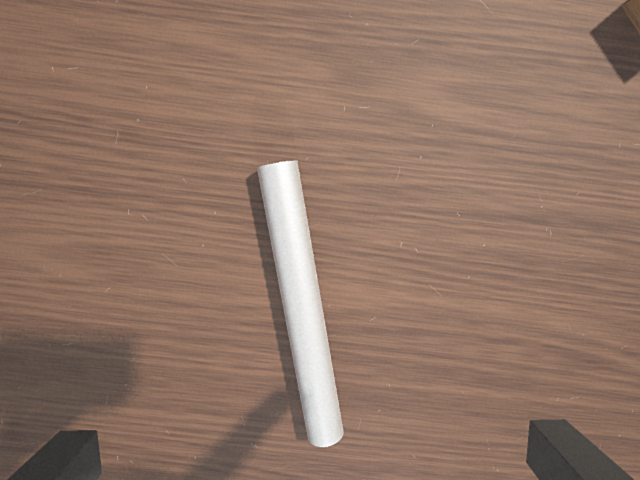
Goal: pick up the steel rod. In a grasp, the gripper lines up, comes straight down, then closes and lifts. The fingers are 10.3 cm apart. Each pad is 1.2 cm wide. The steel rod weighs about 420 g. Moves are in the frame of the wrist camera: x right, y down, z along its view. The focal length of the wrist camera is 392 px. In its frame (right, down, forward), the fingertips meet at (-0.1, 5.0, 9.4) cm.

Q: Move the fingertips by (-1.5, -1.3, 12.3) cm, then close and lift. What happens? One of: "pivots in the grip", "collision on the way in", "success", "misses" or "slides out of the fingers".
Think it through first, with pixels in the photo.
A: Open fingertips: (198, 308) and (384, 305)
Their height above the table: 0.8 cm
Way in: clear.
The fingers overlap it by 1.3 cm from their tips.
Width at the pads: 2.1 cm
Once gripped, the pads press on it about 5° from head-on.
Weight: about 420 g
Center of mass: (302, 307), 0.1 cm horizontally from the middle of where it's gripped
The pads can hold that.
Answer: success
